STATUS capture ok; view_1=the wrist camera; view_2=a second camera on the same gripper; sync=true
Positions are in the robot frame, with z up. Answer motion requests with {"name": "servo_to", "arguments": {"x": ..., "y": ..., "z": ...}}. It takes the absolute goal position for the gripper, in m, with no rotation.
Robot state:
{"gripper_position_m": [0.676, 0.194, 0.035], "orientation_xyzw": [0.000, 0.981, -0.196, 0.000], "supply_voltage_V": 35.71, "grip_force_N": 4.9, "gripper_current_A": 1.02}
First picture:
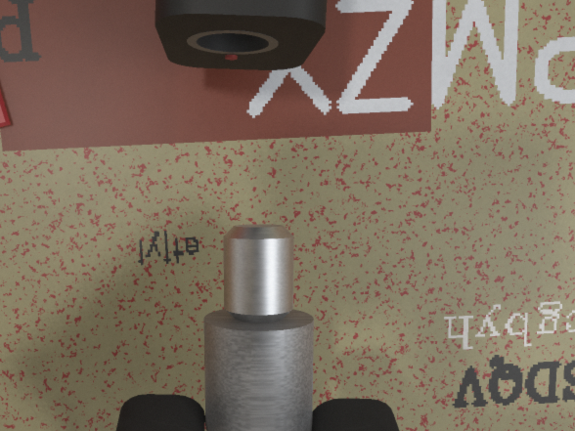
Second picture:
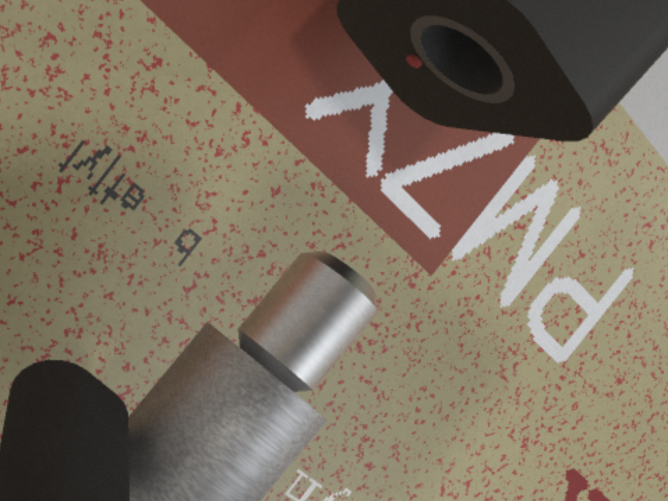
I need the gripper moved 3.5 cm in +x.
{"name": "servo_to", "arguments": {"x": 0.711, "y": 0.194, "z": 0.035}}
